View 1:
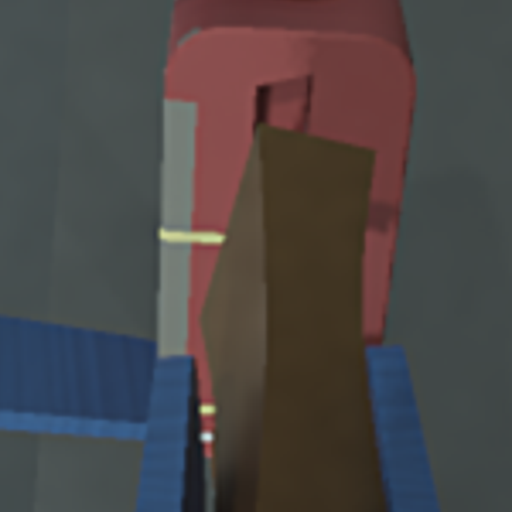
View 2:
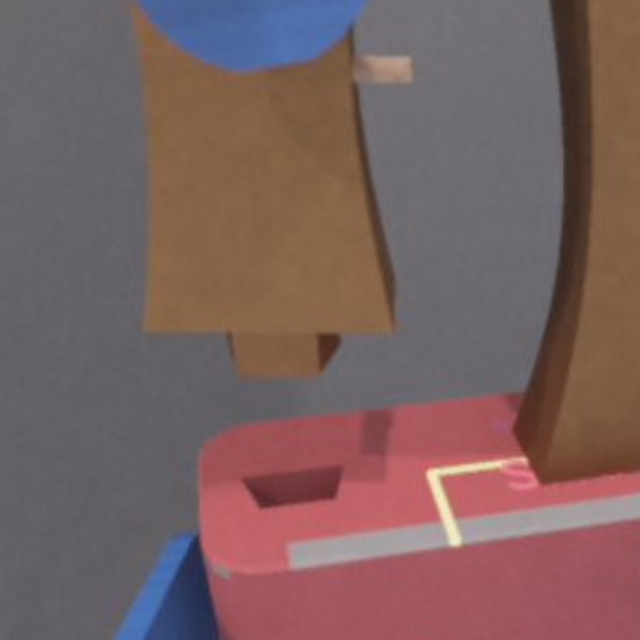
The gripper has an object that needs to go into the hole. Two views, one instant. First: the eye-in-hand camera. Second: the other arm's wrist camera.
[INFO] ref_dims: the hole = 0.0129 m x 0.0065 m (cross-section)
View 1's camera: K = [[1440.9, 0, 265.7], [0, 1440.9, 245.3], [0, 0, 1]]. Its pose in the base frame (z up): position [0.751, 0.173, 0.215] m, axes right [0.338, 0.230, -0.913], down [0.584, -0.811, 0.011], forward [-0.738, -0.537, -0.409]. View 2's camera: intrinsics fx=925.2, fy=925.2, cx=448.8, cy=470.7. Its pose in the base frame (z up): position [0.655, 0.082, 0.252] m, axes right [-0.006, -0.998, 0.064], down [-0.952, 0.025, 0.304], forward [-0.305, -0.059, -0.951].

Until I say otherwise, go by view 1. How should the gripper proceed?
Turn the object 11° counterclockwise, as seen from its back end. Then push it straight in.
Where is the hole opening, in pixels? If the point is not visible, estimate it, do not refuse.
(281,121)
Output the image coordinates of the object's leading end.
(283,201)
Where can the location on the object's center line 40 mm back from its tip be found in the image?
(288,457)
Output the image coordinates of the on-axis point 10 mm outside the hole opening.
(282,165)
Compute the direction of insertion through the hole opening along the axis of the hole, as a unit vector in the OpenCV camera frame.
[0.00, -0.55, 0.83]
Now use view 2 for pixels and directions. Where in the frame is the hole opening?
(295,487)
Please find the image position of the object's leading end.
(281,362)
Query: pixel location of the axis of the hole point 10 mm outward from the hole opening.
(288,419)
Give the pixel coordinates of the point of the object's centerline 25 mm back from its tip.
(259,131)
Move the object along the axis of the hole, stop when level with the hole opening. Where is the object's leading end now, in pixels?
(295,487)
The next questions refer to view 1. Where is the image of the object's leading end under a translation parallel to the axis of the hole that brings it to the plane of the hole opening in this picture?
(281,121)
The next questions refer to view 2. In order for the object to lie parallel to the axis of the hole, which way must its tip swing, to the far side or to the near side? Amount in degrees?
0°
